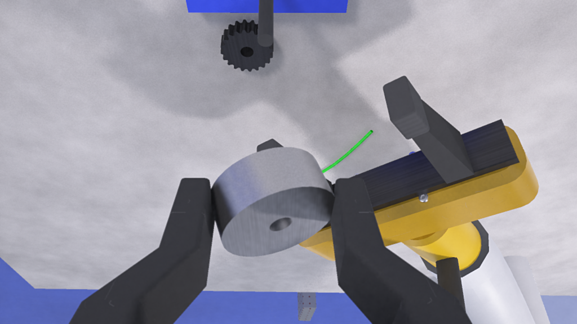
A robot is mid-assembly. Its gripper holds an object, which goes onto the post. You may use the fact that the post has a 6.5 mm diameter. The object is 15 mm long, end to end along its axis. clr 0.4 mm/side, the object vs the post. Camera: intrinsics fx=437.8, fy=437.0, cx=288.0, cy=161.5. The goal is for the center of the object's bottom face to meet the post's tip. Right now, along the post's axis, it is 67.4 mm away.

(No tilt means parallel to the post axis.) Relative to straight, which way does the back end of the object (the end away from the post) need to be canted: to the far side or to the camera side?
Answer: Far side
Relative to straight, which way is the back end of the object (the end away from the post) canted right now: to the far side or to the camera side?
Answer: Camera side
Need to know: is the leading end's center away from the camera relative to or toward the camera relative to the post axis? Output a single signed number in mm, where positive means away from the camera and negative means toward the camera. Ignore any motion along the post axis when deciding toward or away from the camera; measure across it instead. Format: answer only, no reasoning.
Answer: 3.5
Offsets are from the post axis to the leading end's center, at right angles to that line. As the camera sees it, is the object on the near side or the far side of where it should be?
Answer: the far side
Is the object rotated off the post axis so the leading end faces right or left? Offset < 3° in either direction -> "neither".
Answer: left
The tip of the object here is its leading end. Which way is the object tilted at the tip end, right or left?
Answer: Left
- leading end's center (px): [265, 185]
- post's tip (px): [265, 40]
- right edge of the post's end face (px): [273, 40]
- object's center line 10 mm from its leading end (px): [275, 210]
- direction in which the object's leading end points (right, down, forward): [-0.34, -0.75, 0.56]
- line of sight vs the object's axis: 57°
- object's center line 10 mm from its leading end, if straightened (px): [264, 212]
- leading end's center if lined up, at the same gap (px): [262, 179]
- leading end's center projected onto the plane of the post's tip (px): [267, 47]
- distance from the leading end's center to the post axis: 3.6 mm
